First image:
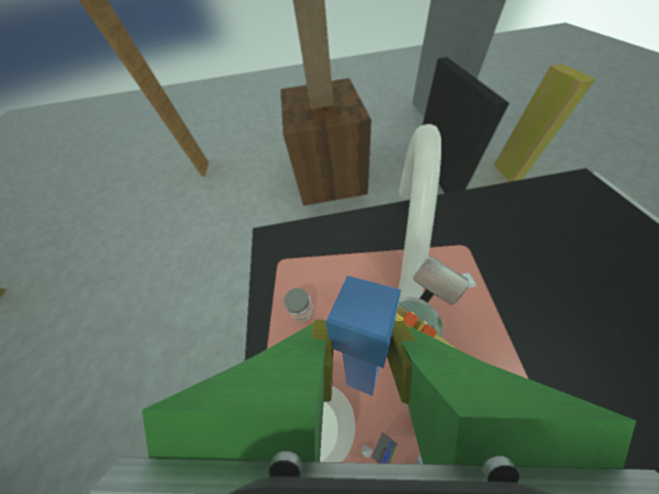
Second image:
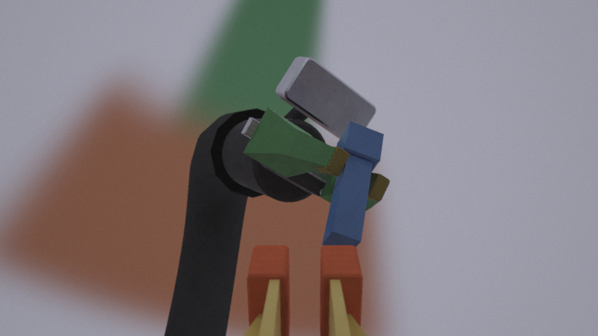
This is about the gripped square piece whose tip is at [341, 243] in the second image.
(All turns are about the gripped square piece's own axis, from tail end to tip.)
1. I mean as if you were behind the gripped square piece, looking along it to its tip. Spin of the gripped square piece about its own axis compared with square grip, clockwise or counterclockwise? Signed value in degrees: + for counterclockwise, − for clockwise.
-21

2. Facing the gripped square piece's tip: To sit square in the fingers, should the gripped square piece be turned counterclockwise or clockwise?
clockwise
